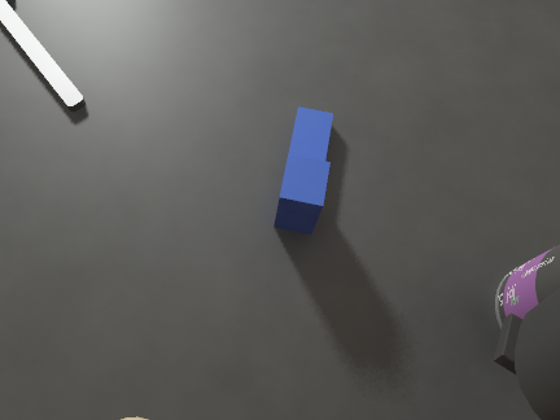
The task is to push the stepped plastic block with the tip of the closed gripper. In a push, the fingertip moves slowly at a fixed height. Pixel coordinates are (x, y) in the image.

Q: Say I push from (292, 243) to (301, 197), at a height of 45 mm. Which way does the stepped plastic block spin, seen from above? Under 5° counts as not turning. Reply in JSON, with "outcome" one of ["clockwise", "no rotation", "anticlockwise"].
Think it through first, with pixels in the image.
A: In the image, it goes mostly up.
The center of mass is at (303, 179). Projected to the push's height, it's at (307, 164).
The push's line passes through the center of mass.
Pushing up, through the center of mass, slides it with almost no turn.
Answer: {"outcome": "no rotation"}
